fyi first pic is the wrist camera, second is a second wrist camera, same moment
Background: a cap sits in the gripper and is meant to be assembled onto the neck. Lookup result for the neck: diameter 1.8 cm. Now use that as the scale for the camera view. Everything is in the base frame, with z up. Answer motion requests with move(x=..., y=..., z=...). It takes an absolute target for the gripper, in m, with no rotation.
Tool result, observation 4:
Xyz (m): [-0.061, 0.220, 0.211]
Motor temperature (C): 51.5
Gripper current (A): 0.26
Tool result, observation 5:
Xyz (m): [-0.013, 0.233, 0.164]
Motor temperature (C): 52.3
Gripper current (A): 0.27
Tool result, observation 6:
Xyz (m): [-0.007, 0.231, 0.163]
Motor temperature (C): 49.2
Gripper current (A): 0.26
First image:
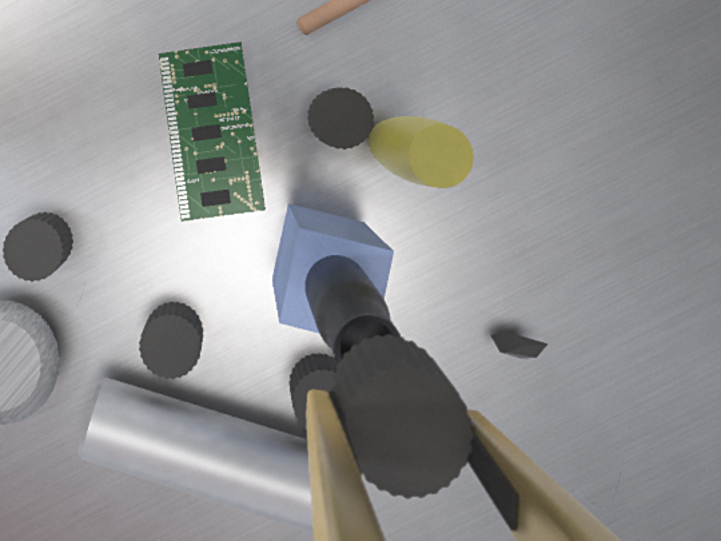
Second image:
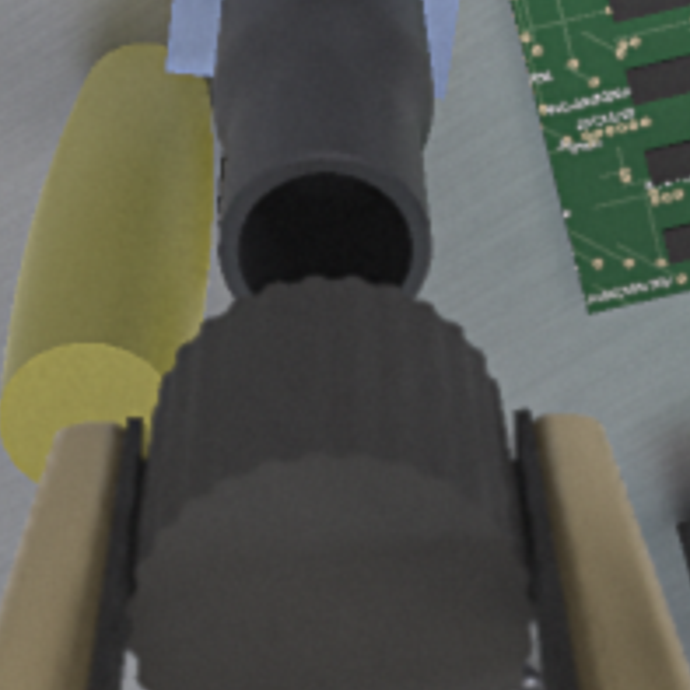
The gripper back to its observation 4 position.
move(x=-0.061, y=0.220, z=0.211)
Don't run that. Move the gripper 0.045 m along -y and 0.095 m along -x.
move(x=-0.102, y=0.186, z=0.163)
